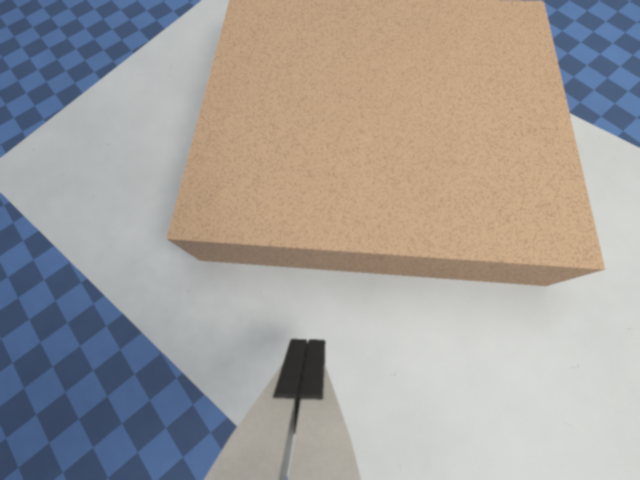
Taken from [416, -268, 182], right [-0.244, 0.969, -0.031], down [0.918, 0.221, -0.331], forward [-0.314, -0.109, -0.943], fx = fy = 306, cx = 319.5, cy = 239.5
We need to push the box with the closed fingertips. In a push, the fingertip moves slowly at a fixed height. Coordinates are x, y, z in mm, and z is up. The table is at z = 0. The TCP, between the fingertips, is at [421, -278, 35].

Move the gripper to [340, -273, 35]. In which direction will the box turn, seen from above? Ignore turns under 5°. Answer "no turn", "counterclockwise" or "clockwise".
no turn
